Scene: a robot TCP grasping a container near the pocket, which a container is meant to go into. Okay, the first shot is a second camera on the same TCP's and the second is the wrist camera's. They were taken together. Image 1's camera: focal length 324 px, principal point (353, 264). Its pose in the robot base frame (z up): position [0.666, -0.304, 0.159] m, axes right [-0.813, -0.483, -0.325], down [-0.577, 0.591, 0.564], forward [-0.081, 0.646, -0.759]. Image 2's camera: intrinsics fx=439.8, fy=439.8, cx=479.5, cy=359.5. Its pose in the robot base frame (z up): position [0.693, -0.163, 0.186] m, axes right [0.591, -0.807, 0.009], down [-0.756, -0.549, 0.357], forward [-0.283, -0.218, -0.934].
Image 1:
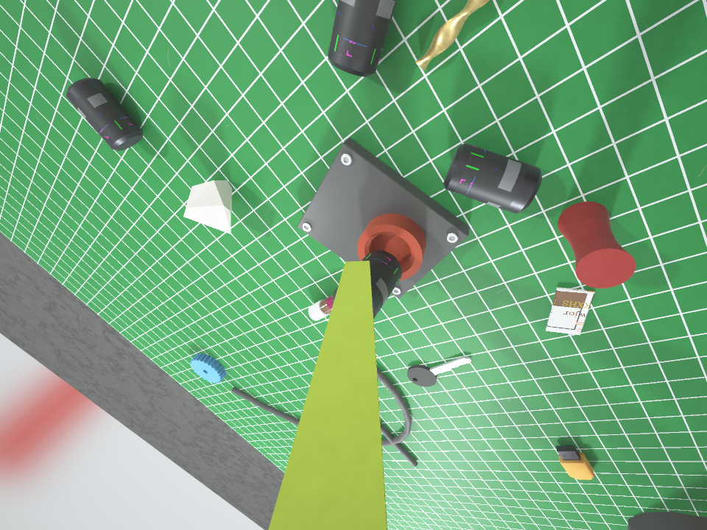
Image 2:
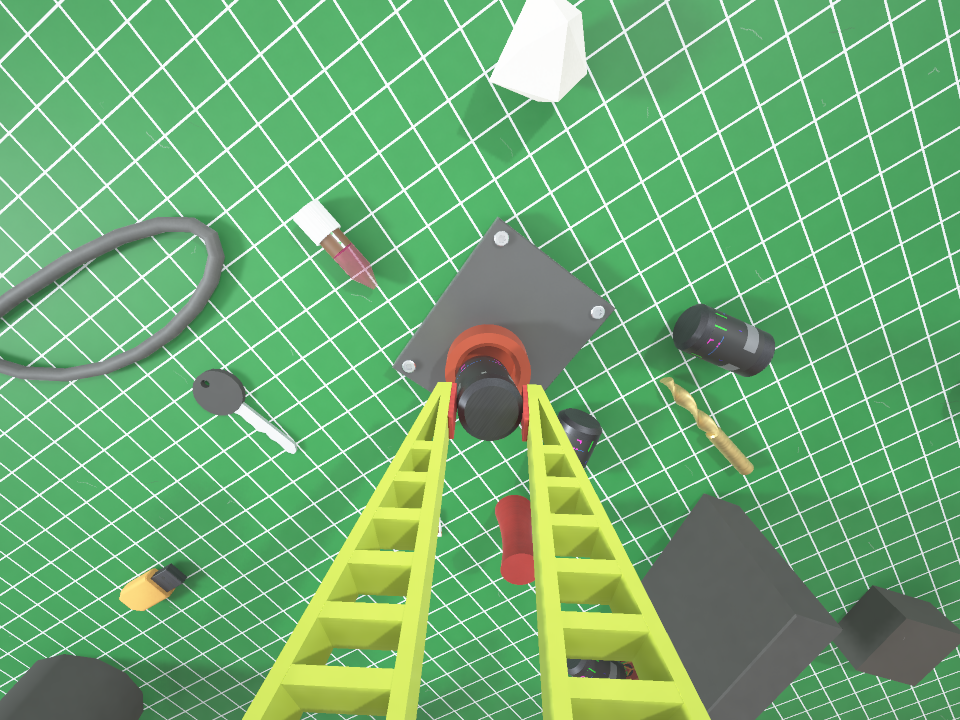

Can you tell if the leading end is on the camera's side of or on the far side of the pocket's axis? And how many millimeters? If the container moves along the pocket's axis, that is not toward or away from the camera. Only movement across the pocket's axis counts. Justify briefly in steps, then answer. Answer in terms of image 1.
Image 1: leading end at (384, 266), pocket at (388, 254)
Image 2: leading end at (481, 380), pocket at (487, 374)
Let g be the gap along the axis, d the offset away from image 1's camera, and s the offset to the right in image 1
s ≈ 0.3 mm
In image 1 it looks 6.7 mm out along the axis: 0.59 g + 0.81 d = 6.7
In image 2 it looks 2.3 mm out along the axis: 0.39 g - 0.4 d + 0.83 s = 2.3
Solving: g = 7.9 mm, d = 2.5 mm
=> 2.5 mm to the far side
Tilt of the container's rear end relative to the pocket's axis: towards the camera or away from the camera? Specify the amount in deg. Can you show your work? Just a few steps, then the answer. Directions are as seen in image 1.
Leading end at (384, 266)
10 mm back along its center line: (376, 276)
If it were straight, that would be at (378, 278)
The difference has a component of 0.3 px towards the camera
At about 1.57 px/mm, that's 0.3 / 1.57 = 0.2 mm
Its rear end leans asin(0.2 / 10) = 1° that way, so its leading end points away from the camera
=> 1° towards
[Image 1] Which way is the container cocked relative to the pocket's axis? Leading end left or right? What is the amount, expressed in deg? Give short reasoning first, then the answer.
Leading end at (384, 266)
10 mm back along its center line: (376, 276)
If it were straight, that would be at (378, 278)
The difference has a component of 3.2 px left
At about 2.08 px/mm, that's 3.2 / 2.08 = 1.5 mm
Its rear end leans asin(1.5 / 10) = 9° that way, so its leading end points right
=> 9° right
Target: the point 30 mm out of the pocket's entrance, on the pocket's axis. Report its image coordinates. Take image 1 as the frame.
(372, 290)
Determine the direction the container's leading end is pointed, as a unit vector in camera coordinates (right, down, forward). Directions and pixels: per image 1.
[0.46, -0.48, 0.75]
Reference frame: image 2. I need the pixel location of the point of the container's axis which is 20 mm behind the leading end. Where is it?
(486, 396)
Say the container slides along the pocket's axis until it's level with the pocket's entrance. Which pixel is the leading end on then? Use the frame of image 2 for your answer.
(481, 372)
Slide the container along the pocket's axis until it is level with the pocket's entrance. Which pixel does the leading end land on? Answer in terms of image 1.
(387, 258)
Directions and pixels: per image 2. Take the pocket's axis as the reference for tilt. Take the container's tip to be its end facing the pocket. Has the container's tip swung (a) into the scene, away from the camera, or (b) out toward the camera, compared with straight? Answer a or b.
a
